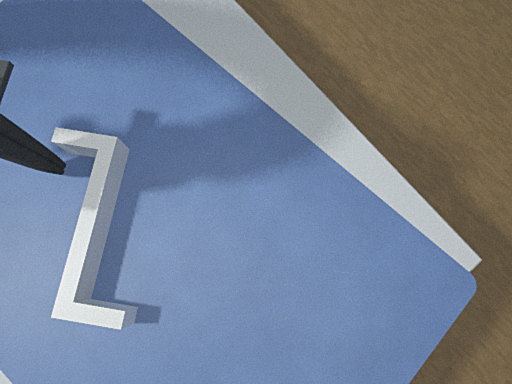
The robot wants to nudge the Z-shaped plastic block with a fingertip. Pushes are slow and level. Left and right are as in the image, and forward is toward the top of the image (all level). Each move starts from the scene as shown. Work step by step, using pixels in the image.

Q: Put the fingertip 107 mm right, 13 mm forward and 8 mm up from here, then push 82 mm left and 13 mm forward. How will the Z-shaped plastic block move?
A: Center of mass: (94, 224)
Path: (161, 153) to (80, 140)
Looking along the push, its line passes 80 mm right of the center of mass.
Pushing on the right turns it counterclockwise.
Answer: It slides, and turns counterclockwise by about 20° (seen from above).

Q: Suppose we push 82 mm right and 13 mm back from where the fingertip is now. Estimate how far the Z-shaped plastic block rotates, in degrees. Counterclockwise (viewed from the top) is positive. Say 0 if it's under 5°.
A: Center of mass: (94, 224)
Path: (57, 168) to (137, 181)
Looking along the push, its line passes 50 mm left of the center of mass.
Pushing on the left turns it clockwise.
Answer: -21

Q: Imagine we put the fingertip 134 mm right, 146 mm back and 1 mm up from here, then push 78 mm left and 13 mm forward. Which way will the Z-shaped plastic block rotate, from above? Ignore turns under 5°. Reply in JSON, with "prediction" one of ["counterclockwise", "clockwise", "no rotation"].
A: Center of mass: (94, 224)
Path: (182, 320) to (99, 306)
Looking along the push, its line passes 72 mm left of the center of mass.
Pushing on the left turns it clockwise.
Answer: {"prediction": "clockwise"}
